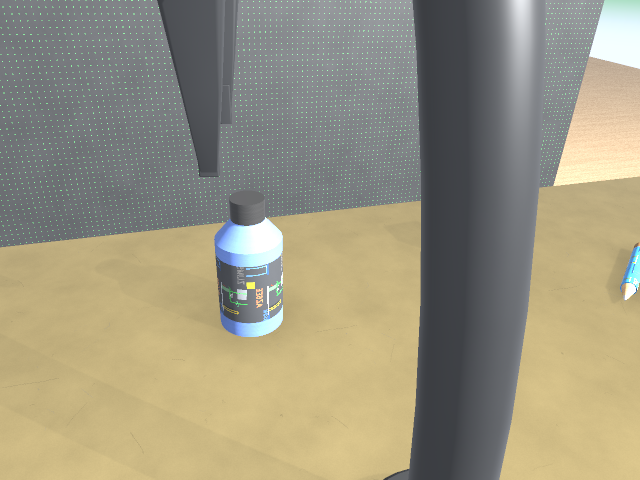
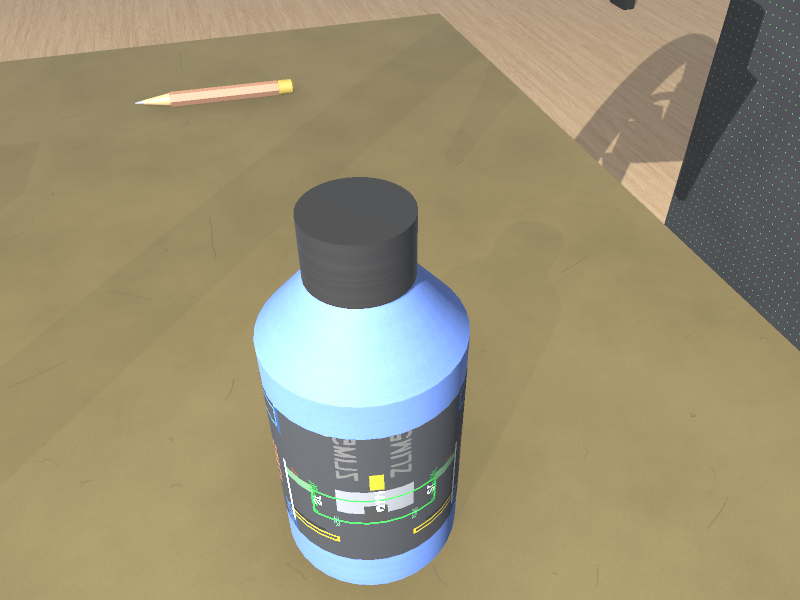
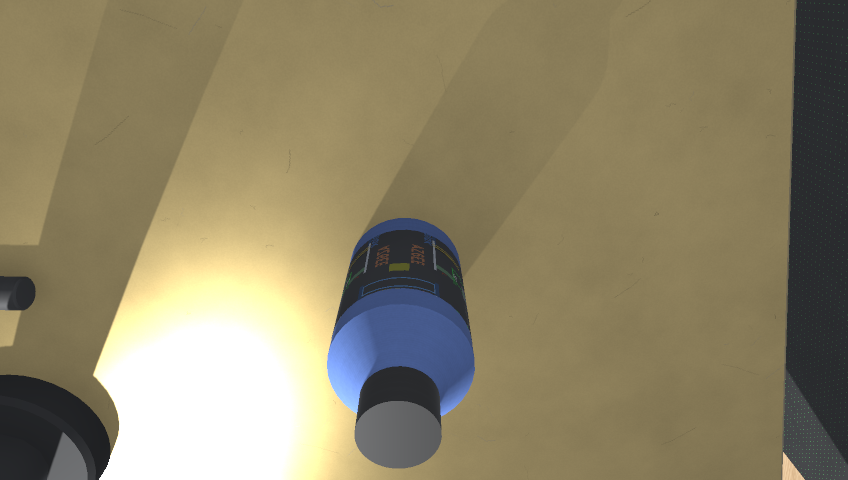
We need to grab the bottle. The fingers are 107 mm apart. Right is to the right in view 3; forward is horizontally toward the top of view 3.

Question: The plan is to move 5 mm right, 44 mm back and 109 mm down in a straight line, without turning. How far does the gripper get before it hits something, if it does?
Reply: All the way
